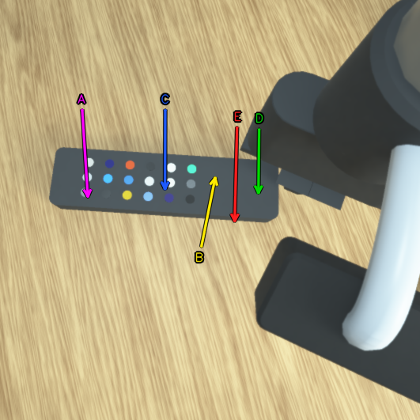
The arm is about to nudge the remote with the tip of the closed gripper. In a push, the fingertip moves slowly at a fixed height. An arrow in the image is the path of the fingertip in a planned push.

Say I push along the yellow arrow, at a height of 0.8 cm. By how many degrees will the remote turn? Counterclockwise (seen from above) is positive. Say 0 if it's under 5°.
25
